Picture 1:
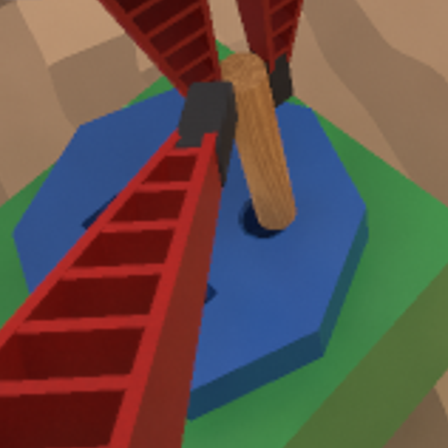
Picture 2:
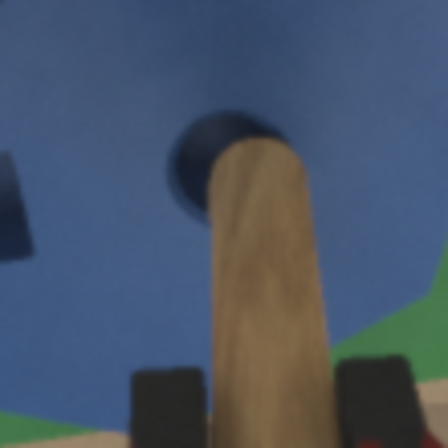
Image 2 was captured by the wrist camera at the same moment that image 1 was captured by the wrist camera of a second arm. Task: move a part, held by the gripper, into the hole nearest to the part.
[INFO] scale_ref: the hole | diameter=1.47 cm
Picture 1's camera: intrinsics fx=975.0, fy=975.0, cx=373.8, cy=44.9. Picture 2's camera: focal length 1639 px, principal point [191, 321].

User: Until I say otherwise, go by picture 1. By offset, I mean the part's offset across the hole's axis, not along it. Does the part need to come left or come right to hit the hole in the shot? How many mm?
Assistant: Left, 4 mm

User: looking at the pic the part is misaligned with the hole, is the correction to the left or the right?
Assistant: to the left

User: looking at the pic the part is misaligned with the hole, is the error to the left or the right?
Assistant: to the right

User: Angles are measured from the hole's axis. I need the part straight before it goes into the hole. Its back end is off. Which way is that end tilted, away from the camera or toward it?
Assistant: Toward the camera.

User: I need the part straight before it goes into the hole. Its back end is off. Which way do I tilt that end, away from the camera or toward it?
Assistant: Away from the camera.
